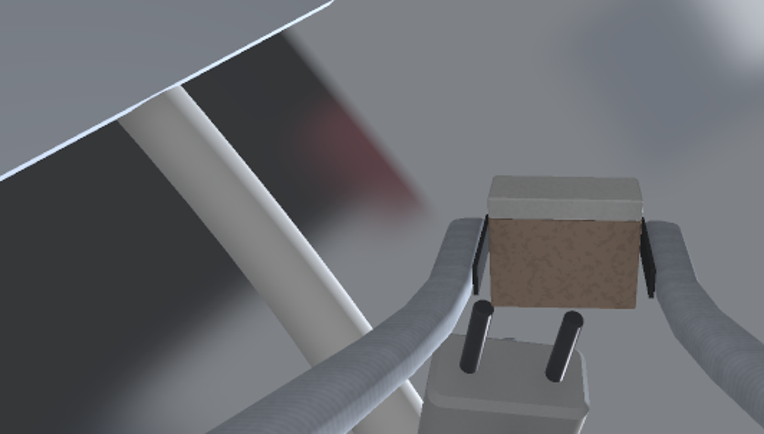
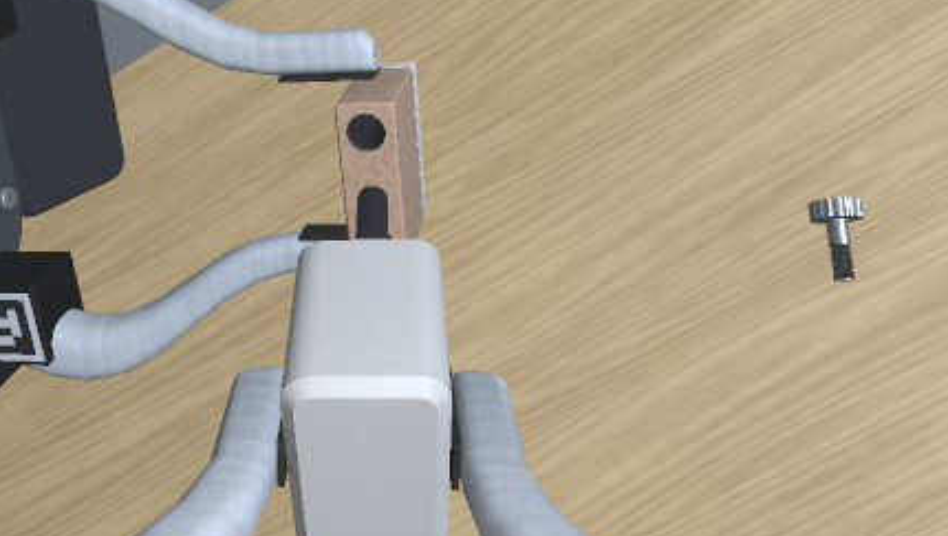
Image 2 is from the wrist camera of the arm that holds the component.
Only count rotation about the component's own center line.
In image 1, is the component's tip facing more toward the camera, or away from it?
Toward
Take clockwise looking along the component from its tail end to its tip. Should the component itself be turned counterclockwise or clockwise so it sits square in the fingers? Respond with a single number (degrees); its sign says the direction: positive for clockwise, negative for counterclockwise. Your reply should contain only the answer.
2
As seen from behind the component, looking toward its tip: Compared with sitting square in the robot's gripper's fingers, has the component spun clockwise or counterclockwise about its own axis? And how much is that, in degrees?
2° counterclockwise
